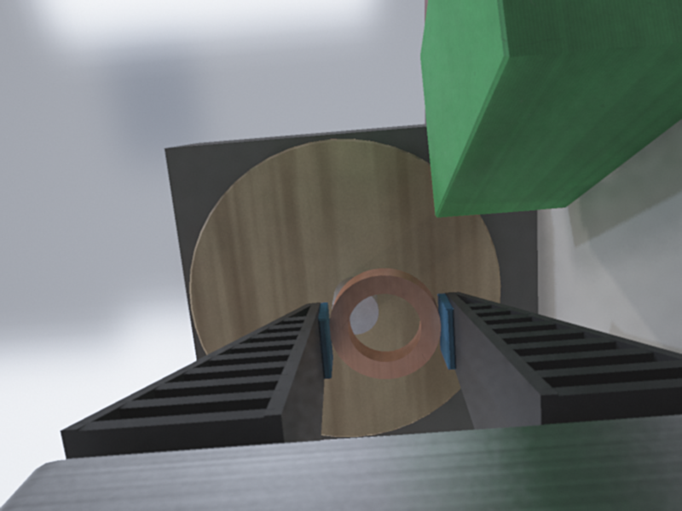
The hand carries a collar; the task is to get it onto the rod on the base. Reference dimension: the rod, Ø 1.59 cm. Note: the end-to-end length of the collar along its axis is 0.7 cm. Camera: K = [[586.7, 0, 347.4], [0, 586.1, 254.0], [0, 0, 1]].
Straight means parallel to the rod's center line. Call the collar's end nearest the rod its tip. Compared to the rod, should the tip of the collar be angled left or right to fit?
Left.
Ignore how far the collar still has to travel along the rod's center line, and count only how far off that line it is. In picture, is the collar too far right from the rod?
Yes
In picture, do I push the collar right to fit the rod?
No
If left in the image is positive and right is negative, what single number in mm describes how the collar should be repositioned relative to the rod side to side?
+8.9 mm
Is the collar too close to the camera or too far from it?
Too close
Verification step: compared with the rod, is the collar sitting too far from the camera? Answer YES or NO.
NO
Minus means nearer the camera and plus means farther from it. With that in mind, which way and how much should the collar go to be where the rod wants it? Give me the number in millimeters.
+9.5 mm
